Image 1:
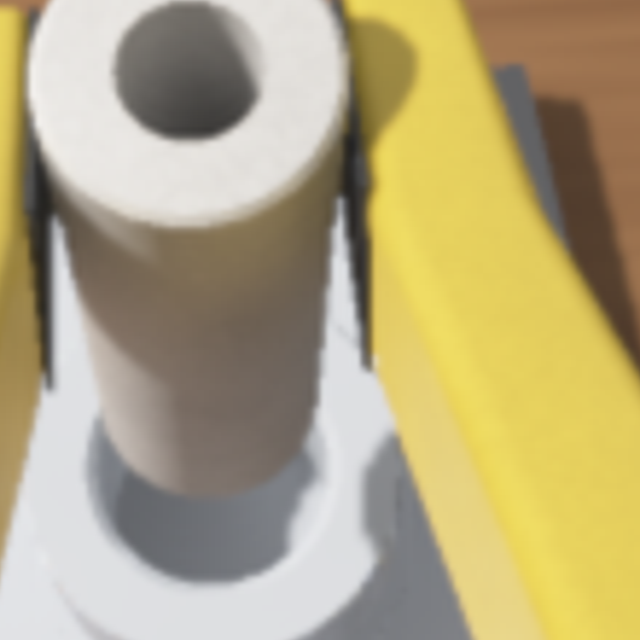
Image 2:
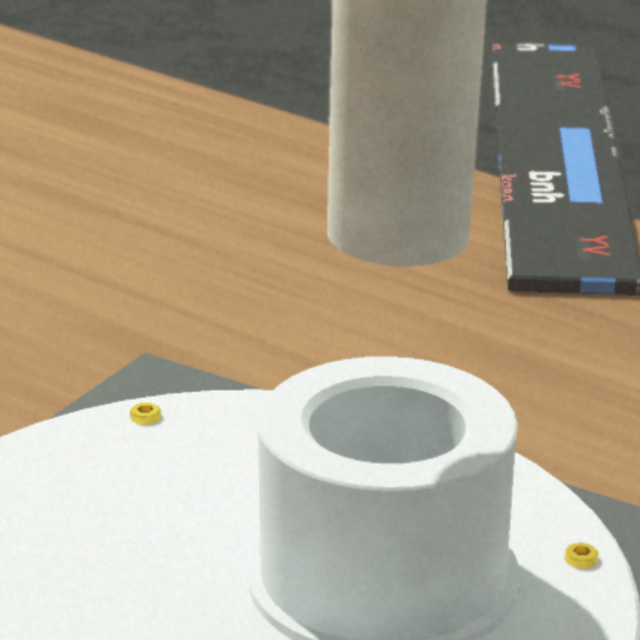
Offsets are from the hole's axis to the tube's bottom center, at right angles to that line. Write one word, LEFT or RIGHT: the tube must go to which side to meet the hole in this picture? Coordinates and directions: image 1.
LEFT
